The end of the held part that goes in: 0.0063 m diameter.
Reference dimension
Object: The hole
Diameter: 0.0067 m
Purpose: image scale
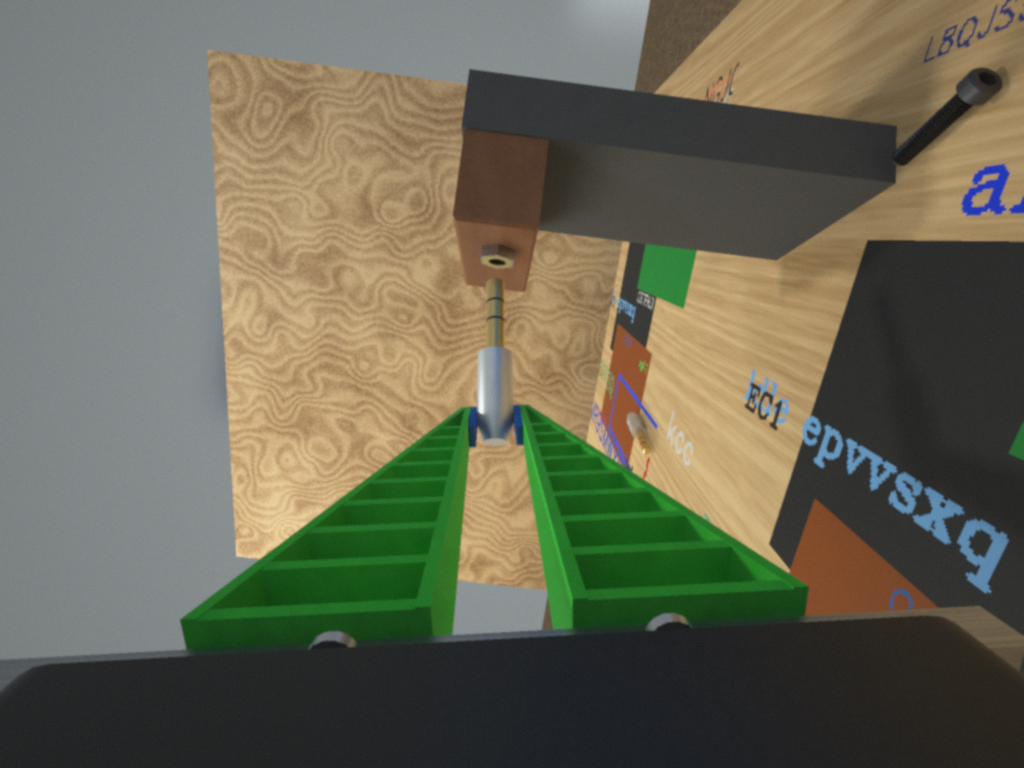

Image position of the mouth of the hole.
(497, 262)
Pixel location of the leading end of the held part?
(495, 281)
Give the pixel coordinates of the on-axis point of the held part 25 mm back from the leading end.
(495, 341)
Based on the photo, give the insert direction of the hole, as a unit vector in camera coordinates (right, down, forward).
[0.11, -0.99, 0.13]
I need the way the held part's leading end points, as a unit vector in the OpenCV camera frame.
[-0.01, -0.91, 0.41]
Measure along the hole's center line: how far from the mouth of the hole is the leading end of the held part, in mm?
9.7 mm
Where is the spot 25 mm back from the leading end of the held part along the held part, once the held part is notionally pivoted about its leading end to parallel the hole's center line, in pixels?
(487, 348)
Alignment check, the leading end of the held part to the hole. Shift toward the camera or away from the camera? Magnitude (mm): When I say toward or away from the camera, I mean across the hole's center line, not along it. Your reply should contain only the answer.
Away, 6.6 mm
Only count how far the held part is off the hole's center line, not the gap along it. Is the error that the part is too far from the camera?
No
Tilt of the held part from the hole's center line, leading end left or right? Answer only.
Left
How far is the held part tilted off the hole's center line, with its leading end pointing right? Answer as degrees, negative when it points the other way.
-6
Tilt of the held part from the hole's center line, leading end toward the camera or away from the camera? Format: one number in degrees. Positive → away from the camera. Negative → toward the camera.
17
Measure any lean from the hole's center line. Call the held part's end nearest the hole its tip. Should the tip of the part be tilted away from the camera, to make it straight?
No
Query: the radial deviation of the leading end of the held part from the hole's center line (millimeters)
6.6 mm
